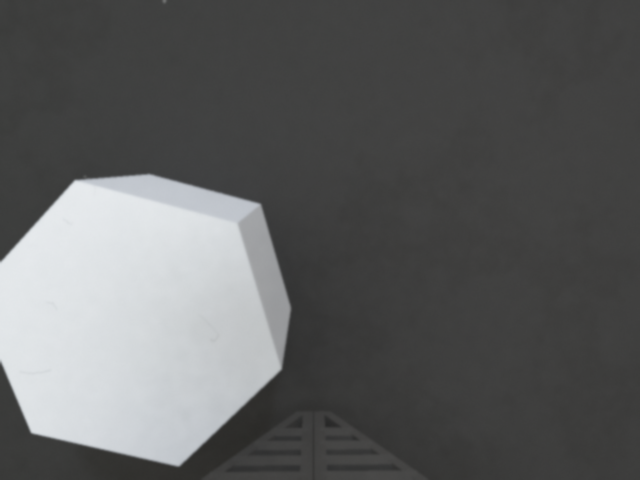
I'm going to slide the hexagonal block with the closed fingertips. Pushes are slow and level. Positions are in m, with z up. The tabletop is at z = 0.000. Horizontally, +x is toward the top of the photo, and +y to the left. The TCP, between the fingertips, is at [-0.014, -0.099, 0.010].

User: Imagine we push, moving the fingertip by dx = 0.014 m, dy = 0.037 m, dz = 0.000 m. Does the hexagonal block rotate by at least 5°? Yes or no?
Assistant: Yes

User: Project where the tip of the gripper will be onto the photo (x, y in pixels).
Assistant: [173, 371]

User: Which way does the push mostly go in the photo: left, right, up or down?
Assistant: left

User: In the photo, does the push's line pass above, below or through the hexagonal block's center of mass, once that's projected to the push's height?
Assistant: Below it

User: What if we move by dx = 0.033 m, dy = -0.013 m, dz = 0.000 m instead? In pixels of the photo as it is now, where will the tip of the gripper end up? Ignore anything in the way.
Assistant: [362, 301]

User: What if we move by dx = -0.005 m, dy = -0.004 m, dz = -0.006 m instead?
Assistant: [327, 423]

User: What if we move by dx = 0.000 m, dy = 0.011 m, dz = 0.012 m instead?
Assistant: [270, 447]

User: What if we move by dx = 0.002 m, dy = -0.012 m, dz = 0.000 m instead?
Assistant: [357, 410]
